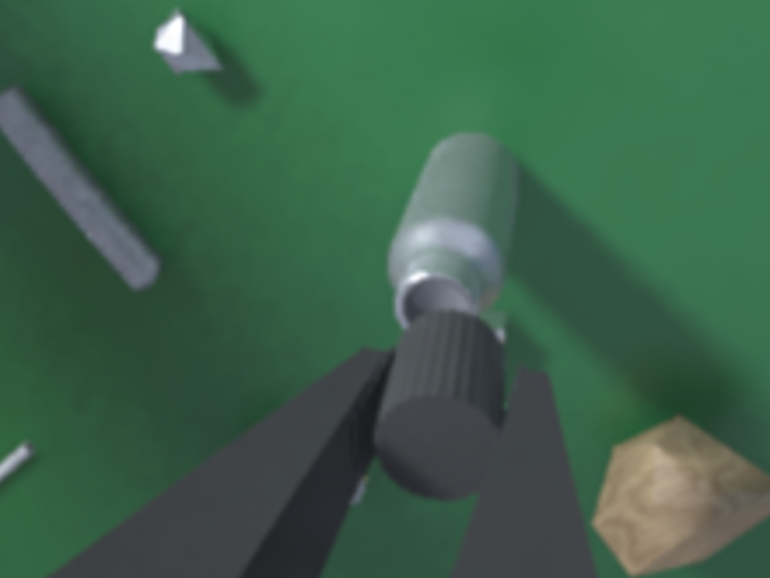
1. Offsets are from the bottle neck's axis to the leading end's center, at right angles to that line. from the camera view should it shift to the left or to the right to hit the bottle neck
to the left
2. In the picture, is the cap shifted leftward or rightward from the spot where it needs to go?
It's shifted rightward.
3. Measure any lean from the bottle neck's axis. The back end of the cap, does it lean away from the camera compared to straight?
No
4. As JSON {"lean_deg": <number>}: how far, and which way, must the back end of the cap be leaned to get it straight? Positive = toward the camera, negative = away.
{"lean_deg": -4}
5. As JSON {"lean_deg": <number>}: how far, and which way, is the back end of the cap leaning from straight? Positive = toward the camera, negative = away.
{"lean_deg": 4}
